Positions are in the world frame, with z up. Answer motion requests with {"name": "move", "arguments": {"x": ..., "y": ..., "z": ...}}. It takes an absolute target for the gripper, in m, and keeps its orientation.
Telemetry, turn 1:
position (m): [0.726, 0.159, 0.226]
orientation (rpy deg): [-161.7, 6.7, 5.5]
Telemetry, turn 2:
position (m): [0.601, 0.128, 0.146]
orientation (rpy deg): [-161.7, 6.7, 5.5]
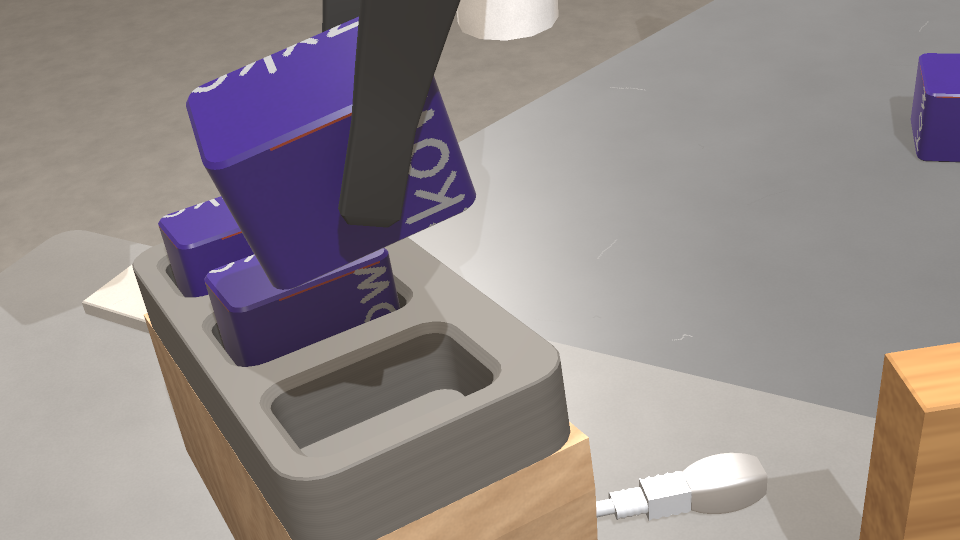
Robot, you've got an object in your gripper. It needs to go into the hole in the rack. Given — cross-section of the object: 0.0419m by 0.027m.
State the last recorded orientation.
[-161.7, 6.7, 5.5]
